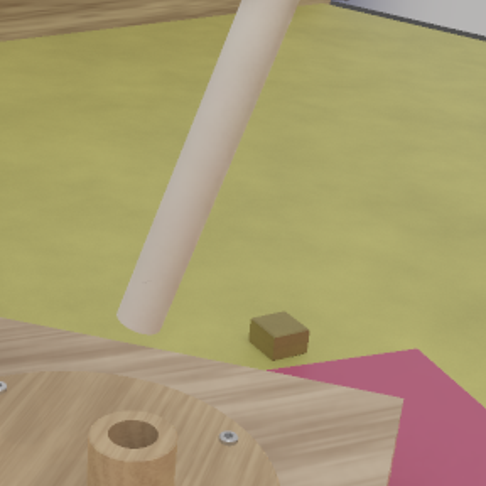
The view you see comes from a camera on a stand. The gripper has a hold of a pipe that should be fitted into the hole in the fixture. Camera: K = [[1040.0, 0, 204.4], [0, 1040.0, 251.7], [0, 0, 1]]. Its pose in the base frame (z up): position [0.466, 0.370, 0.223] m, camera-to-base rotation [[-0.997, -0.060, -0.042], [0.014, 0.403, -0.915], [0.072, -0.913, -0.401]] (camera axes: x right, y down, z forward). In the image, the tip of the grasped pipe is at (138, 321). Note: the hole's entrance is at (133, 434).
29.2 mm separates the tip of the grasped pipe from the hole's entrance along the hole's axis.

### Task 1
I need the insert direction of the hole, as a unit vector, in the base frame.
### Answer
[0.00, 0.00, -1.00]
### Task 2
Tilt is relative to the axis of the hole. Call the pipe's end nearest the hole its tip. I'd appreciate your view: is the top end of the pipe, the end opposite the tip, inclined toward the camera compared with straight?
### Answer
Yes
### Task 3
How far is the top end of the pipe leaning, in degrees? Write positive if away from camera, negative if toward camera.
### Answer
-2°
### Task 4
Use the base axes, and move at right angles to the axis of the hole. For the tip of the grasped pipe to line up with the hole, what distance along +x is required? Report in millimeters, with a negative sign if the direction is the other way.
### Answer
-0.1
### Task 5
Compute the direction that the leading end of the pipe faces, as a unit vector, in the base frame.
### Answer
[0.29, -0.02, -0.96]
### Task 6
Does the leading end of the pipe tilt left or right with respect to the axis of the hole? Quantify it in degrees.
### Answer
left, 17°
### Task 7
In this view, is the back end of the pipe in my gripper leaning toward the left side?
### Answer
No
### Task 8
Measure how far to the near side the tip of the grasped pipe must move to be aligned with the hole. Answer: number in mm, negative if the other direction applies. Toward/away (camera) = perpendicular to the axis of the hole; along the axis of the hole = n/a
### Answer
-0.8
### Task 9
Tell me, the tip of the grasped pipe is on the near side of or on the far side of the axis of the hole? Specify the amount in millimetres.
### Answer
near side, 0.8 mm
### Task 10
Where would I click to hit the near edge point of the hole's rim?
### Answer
(132, 448)
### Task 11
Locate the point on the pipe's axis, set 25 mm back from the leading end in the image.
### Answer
(180, 220)
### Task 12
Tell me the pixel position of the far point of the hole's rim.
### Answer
(134, 420)
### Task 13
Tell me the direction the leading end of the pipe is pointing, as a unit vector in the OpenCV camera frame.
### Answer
[-0.36, 0.85, 0.39]
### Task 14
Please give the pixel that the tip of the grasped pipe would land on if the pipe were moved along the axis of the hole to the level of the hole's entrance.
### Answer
(132, 436)
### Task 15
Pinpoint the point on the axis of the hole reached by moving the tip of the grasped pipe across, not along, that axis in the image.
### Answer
(139, 319)
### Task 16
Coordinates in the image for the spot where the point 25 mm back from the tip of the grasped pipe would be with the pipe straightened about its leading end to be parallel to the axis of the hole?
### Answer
(144, 212)
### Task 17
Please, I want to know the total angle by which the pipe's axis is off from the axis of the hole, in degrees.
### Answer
17°
